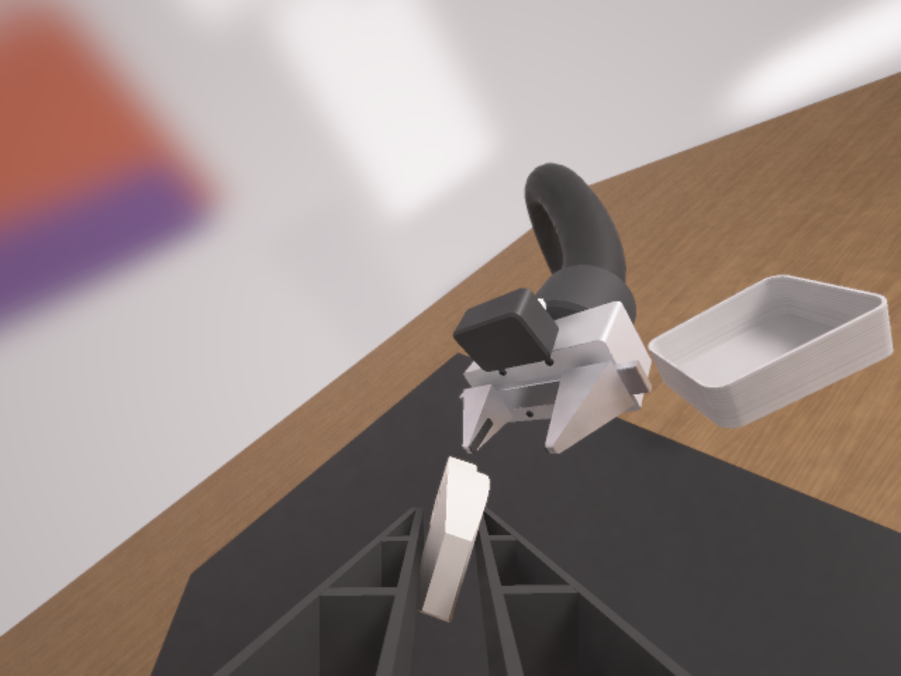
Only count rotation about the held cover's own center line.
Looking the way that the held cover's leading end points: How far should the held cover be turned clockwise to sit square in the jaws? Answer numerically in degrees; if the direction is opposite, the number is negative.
-18
